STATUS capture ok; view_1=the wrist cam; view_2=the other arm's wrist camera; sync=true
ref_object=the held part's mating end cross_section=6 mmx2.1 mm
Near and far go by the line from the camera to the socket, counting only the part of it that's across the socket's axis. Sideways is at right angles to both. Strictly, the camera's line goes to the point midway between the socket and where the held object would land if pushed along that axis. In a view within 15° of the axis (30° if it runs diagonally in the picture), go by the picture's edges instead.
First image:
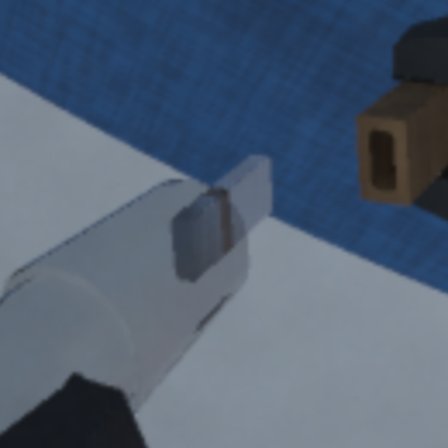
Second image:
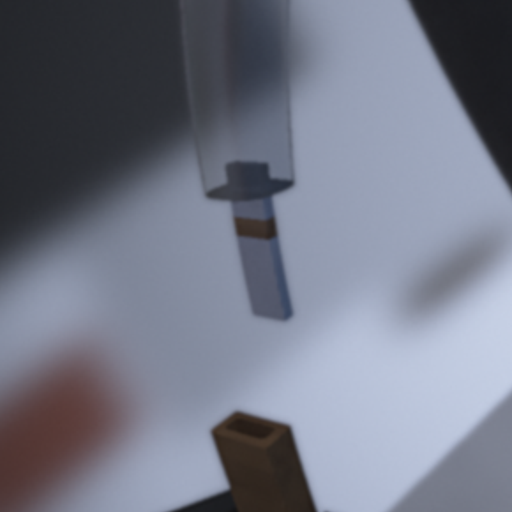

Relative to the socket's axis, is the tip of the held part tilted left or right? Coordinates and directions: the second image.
Right

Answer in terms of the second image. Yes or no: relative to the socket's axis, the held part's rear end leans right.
No

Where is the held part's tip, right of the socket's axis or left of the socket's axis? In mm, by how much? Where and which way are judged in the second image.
Right, 6 mm

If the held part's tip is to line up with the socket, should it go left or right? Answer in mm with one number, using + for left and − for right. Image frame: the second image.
6

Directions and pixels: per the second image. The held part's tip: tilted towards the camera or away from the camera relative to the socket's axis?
Away

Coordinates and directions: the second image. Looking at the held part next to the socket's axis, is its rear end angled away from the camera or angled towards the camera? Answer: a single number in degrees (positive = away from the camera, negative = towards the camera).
-2

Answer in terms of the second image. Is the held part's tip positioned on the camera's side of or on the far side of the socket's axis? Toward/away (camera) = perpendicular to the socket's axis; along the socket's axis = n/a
Far side
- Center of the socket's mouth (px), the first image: (382, 161)
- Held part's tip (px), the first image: (262, 182)
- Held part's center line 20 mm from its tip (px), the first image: (177, 255)
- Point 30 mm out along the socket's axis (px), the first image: (261, 267)
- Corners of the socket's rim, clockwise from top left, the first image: (368, 128), (393, 132), (396, 192), (371, 189)
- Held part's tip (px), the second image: (273, 315)
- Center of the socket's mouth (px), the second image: (249, 428)
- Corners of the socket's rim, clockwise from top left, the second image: (223, 428), (237, 417), (277, 428), (263, 440)
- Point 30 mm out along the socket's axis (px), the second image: (199, 175)
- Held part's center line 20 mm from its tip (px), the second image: (245, 154)
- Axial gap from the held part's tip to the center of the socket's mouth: 11 mm
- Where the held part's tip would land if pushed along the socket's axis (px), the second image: (290, 395)
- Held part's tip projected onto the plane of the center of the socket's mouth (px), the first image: (306, 149)
